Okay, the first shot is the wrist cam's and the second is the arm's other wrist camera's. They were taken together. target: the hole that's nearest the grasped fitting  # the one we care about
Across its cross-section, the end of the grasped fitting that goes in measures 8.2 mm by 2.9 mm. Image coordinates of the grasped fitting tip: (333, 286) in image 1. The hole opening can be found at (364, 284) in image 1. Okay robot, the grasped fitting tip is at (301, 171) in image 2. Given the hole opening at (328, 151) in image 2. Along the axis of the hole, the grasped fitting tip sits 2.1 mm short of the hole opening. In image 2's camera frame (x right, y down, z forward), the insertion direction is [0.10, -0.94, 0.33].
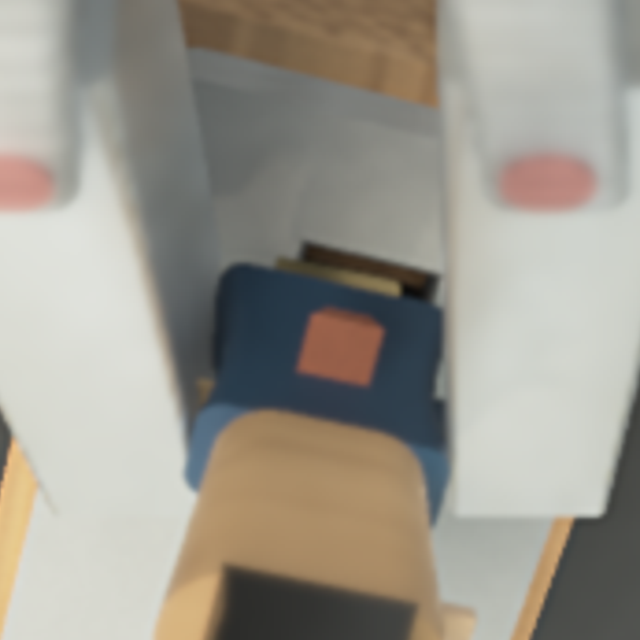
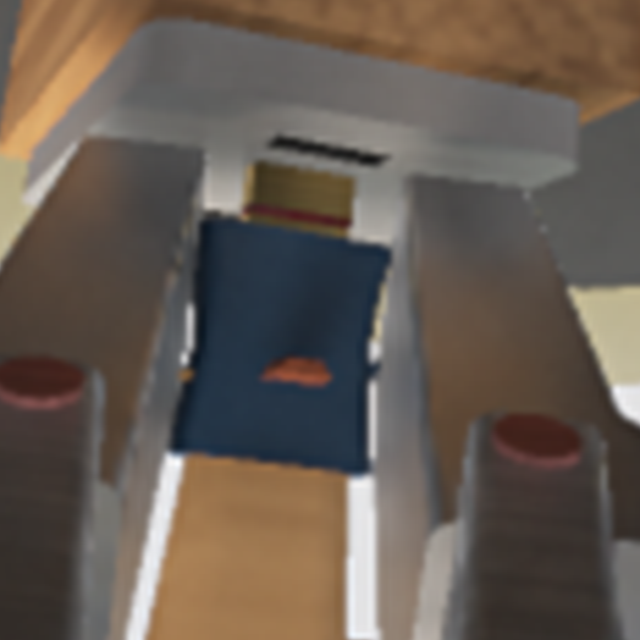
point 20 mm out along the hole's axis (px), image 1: (353, 446)
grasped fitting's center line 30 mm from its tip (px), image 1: (310, 548)
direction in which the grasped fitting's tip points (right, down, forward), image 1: [0.00, -0.50, 0.87]
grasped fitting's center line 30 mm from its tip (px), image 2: (254, 575)
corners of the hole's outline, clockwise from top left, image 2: (268, 146), (282, 137), (388, 157), (372, 165)
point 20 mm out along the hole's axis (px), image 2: (299, 409)
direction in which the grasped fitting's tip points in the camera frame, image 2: [0.10, -0.94, 0.33]
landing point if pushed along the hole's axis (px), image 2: (304, 145)
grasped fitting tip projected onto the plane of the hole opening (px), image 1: (334, 271)

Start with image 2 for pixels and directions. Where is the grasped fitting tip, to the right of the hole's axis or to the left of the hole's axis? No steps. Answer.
left

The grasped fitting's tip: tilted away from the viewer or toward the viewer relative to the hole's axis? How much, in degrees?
0°

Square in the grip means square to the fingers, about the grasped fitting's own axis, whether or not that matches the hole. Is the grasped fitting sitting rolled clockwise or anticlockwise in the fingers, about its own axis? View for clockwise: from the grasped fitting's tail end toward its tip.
clockwise

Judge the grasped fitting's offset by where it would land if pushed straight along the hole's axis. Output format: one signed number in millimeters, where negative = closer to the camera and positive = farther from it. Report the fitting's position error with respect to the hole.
-1.0

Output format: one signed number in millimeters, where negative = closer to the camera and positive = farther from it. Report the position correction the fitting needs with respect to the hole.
1.0

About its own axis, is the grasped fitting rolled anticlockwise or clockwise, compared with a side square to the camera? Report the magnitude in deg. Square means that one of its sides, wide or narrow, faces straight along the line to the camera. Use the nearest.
clockwise, 15°

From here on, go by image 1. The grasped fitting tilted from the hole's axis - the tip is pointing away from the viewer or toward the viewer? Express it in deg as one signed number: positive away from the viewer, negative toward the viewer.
0
